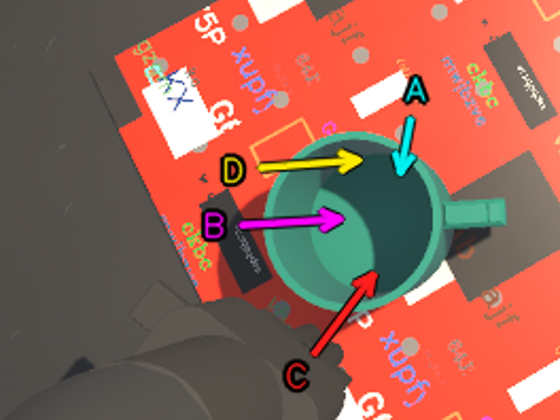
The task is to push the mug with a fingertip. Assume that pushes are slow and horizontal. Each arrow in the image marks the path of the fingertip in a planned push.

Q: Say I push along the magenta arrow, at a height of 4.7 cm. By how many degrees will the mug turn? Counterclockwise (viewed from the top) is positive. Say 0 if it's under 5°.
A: 0
